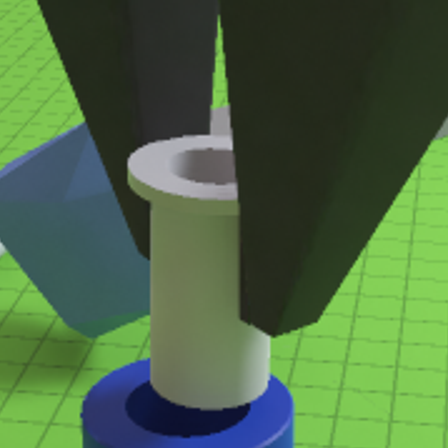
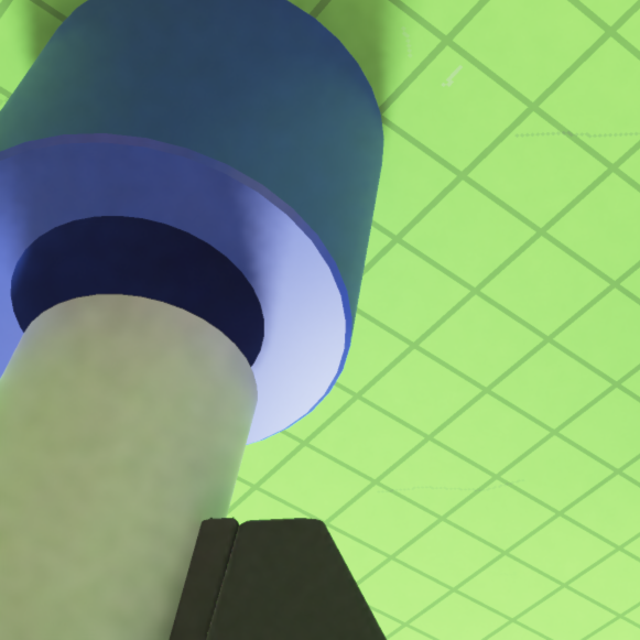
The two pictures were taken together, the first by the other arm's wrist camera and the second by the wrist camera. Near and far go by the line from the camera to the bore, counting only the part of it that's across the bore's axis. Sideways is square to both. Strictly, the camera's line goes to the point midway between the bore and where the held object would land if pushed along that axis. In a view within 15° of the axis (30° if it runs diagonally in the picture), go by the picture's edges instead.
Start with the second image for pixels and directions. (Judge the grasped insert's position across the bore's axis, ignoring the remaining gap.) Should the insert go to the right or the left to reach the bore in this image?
The left

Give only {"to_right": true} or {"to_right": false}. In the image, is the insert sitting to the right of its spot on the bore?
{"to_right": true}

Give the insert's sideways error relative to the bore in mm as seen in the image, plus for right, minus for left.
+1.6 mm

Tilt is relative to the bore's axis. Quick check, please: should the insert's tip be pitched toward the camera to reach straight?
No

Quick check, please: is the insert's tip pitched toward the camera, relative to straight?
Yes

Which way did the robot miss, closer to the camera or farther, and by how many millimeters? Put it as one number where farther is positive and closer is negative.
+3.1 mm

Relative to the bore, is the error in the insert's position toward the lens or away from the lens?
Away from the lens

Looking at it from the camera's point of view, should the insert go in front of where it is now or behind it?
front
